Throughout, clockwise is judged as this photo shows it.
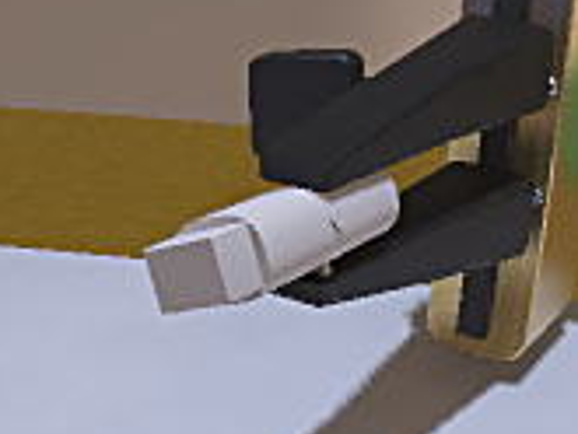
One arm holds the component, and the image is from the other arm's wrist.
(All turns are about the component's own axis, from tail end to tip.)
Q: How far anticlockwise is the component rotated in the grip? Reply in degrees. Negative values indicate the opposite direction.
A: +22.5
